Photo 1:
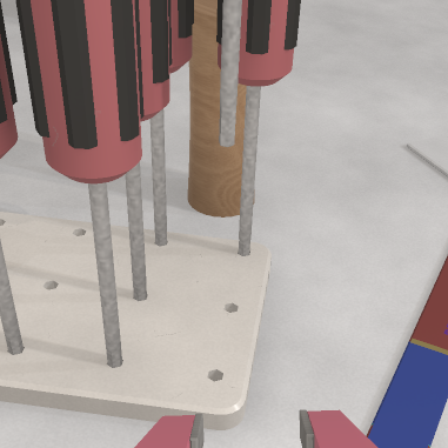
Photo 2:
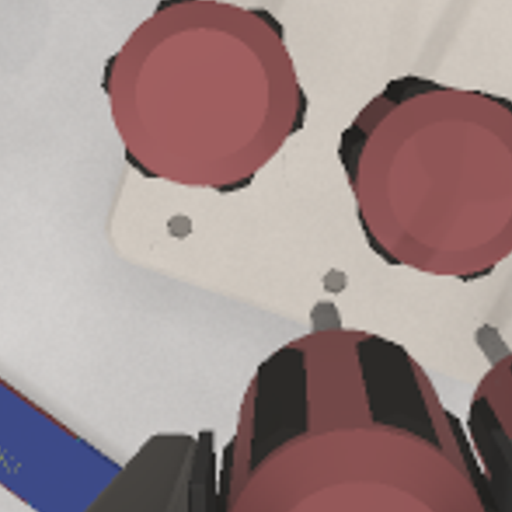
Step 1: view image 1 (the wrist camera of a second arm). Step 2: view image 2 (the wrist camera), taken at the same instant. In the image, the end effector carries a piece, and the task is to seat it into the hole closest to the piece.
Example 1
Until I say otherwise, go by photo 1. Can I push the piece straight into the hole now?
Not yet. Turn the piece 20 deg clockwise, as seen from its tail end. Move the piece 3 mm to the right and 4 mm further from the camera. Then slide it straight in.
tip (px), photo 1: (226, 143)
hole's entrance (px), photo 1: (231, 307)
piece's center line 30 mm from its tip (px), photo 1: (232, 13)
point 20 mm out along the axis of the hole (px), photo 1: (233, 251)
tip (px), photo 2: (324, 312)
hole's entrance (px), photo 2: (334, 281)
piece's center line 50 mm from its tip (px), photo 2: (335, 394)
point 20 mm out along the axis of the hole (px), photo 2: (338, 300)
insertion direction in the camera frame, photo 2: [0.00, -0.27, 0.96]
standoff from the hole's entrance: 54 mm
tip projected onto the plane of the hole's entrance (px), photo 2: (317, 259)
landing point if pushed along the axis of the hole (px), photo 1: (220, 315)
